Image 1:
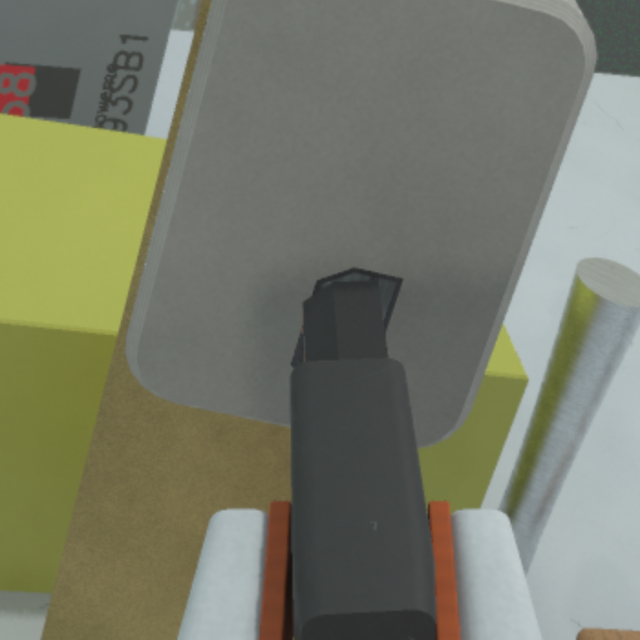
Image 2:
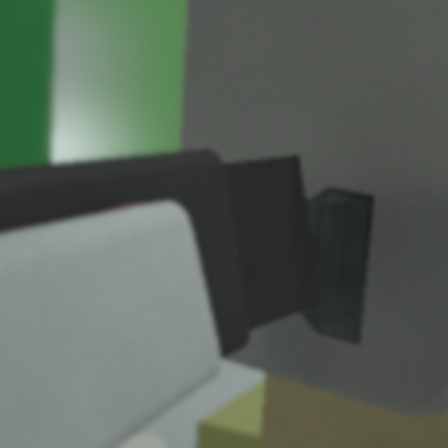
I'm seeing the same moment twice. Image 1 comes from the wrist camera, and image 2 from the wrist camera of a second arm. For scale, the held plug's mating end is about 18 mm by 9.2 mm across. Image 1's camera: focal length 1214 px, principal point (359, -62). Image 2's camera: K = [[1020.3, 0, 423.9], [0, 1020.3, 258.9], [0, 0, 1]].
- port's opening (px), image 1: (343, 331)
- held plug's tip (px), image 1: (340, 342)
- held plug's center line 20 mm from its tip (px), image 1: (349, 458)
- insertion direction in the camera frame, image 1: [-0.03, -0.31, 0.95]
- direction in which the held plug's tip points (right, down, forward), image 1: [-0.06, -0.31, 0.95]
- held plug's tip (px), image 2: (279, 232)
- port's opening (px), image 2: (331, 263)
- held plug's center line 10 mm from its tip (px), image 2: (230, 244)
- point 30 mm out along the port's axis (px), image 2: (174, 309)
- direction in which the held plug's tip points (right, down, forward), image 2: [0.43, -0.15, 0.89]
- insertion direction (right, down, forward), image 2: [0.46, -0.16, 0.87]
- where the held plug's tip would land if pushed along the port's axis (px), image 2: (322, 223)
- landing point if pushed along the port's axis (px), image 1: (339, 297)

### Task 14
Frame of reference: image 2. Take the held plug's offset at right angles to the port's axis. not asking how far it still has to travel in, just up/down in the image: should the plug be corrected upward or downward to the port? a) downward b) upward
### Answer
a

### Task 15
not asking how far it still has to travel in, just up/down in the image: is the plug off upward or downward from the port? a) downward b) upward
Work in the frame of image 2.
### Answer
b

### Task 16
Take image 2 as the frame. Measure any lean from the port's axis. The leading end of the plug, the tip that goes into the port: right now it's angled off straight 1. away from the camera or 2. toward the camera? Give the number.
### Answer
1

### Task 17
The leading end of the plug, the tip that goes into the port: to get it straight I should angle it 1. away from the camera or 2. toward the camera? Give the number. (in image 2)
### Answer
2

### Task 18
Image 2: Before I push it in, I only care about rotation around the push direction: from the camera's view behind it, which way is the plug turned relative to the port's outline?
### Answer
Counterclockwise

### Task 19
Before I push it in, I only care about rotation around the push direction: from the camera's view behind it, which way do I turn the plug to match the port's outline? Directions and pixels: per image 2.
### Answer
Clockwise

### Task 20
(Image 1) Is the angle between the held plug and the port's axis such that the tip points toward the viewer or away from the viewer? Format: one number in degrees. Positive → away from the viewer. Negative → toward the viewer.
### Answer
-0.1
